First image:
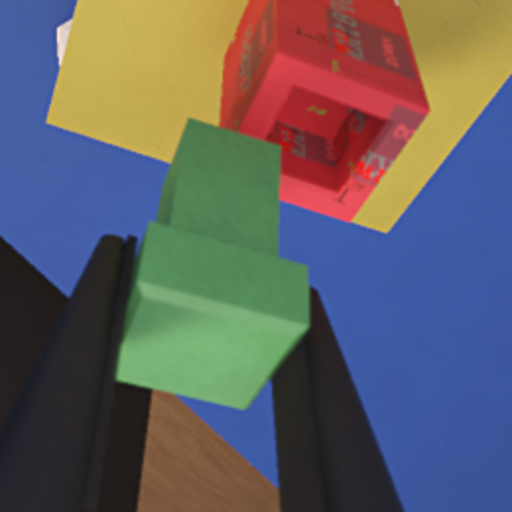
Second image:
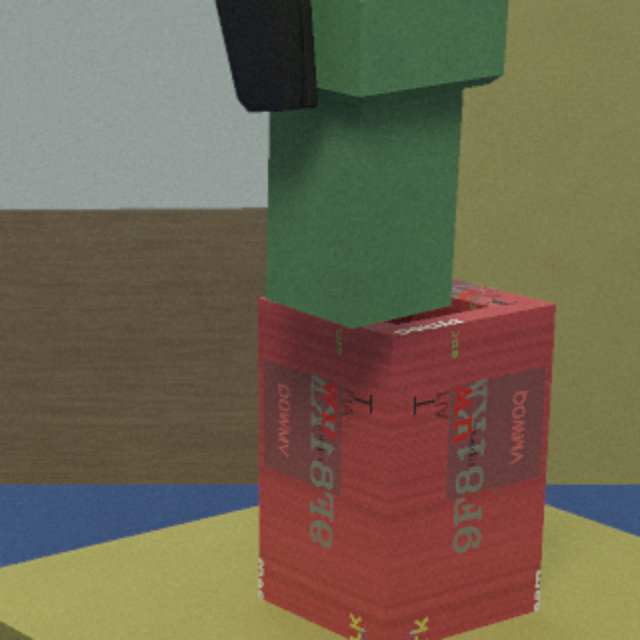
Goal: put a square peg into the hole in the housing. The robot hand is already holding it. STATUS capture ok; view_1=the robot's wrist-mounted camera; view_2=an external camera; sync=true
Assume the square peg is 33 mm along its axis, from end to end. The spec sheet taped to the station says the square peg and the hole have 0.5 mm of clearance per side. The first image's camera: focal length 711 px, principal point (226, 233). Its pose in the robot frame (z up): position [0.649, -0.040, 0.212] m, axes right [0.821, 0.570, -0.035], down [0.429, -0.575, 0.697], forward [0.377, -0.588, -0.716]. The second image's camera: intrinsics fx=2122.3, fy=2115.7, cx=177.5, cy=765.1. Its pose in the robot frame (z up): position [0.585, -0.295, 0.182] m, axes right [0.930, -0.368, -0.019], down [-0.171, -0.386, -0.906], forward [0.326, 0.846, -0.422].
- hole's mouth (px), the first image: (317, 146)
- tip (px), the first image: (219, 166)
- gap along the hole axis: 2.8 mm
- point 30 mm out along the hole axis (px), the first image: (332, 304)
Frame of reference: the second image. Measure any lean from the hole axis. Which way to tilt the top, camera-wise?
Away from the camera.
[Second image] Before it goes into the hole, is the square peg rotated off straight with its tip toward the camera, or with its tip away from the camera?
It's rotated with its tip away from the camera.
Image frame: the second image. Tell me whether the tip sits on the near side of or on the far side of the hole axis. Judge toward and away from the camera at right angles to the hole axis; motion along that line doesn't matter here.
near side
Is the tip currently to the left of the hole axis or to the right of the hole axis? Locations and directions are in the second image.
left
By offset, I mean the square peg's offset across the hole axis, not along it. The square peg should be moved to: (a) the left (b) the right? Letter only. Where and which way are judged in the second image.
b
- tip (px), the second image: (357, 302)
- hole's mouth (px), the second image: (405, 301)
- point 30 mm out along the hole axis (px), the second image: (413, 15)
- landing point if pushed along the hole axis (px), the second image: (357, 329)
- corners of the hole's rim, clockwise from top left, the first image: (293, 89), (388, 124), (339, 196), (251, 167)
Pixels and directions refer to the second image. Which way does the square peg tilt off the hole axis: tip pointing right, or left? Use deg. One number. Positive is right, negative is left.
-1
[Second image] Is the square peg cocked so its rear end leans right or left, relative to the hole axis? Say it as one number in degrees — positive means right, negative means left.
1
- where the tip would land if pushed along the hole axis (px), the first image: (220, 154)
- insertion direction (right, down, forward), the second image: [0.02, 0.91, 0.42]
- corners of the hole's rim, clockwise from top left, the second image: (311, 299), (412, 280), (500, 302), (397, 322)
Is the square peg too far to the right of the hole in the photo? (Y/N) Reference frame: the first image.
N
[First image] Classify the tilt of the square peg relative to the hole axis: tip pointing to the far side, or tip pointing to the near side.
near side
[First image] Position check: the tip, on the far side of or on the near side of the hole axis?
far side
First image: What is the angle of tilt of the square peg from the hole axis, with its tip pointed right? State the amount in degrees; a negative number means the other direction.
2
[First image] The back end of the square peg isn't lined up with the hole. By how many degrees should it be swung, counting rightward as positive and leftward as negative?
+2°
